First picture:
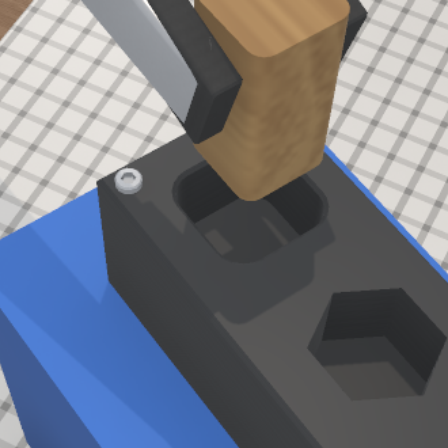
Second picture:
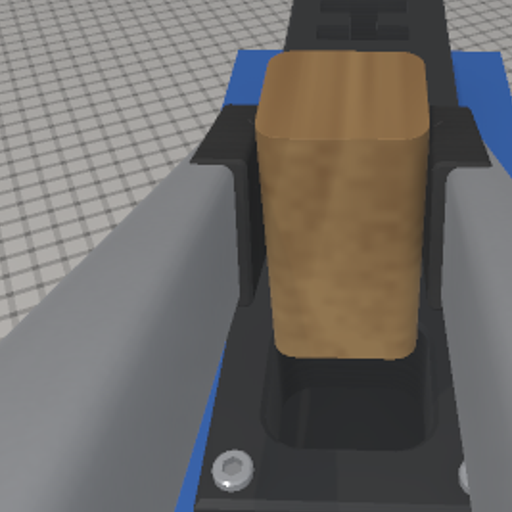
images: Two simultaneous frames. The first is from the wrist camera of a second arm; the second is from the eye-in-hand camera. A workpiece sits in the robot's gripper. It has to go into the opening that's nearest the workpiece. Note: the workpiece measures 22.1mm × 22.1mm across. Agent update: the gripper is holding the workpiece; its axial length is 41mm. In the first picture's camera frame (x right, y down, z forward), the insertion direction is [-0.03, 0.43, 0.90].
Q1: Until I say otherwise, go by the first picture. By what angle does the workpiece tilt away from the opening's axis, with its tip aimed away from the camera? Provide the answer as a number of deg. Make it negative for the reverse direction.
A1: 0

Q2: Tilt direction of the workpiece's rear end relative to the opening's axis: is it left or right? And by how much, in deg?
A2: 0 degrees

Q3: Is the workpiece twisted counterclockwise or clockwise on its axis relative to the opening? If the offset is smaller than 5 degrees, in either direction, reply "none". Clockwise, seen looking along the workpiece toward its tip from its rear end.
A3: none
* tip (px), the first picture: [257, 148]
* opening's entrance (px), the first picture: [250, 198]
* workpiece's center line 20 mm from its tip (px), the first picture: [264, 81]
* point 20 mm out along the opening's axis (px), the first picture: [255, 141]
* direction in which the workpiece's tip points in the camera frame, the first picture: [-0.03, 0.43, 0.90]
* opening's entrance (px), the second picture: [350, 375]
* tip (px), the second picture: [346, 305]
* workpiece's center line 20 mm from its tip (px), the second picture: [345, 211]
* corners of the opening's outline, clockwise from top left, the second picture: [278, 314], [427, 317], [436, 448], [261, 444]
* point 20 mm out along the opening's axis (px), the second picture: [349, 295]
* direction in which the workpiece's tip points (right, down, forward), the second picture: [0.01, 0.80, 0.60]
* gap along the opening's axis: 18 mm
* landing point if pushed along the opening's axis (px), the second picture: [347, 374]
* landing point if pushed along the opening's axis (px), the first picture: [252, 198]

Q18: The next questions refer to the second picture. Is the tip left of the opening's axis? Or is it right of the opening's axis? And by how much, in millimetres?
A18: 1 mm left
